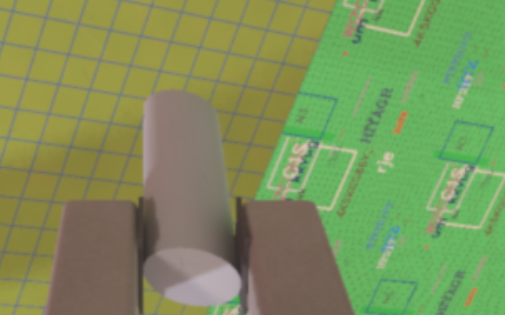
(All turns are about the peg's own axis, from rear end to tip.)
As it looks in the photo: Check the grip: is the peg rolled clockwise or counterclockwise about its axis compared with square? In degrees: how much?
clockwise, 20°

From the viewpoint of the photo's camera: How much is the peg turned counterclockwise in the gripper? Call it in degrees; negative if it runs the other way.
-20

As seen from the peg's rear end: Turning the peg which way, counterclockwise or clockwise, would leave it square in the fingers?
counterclockwise

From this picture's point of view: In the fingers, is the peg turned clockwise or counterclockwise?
clockwise
